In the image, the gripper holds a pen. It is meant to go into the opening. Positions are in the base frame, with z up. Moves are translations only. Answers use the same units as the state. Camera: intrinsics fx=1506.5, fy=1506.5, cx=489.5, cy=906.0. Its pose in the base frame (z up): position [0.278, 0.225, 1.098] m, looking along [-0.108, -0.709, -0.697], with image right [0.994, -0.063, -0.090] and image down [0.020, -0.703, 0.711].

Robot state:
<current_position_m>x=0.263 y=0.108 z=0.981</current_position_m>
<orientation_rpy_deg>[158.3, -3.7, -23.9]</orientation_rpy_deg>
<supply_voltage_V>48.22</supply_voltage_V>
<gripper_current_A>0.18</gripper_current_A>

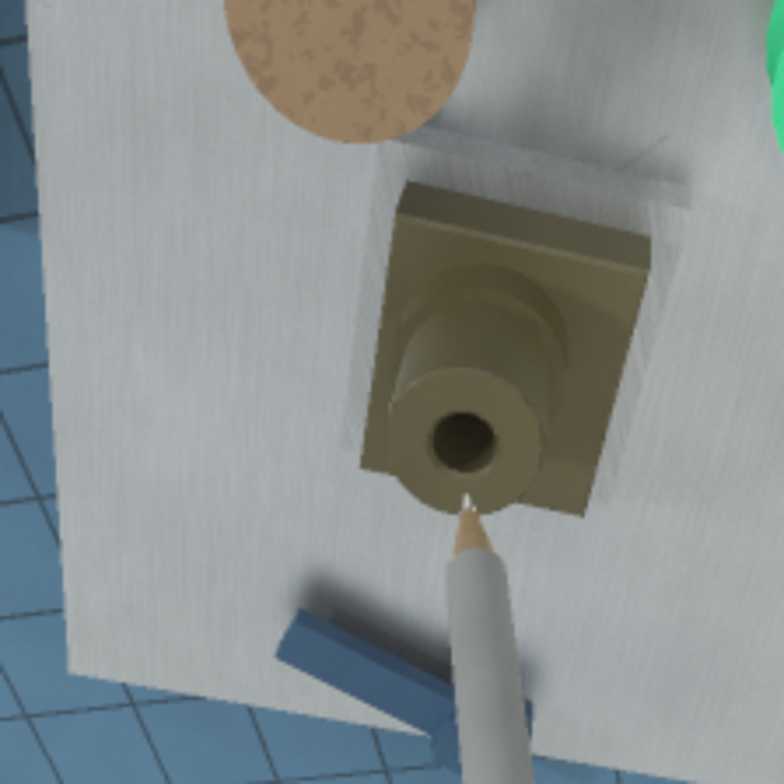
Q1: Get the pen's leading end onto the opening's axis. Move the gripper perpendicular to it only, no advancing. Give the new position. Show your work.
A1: Now at x=0.263 y=0.108 z=0.981
Move by x=-0.001 y=0.003 z=0.000
x: 0.263 - 0.001 = 0.262
y: 0.108 + 0.003 = 0.111
z: 0.981 + 0.000 = 0.981
Final answer: x=0.262 y=0.111 z=0.981
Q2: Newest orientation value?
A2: [158.3, -3.7, -23.9]
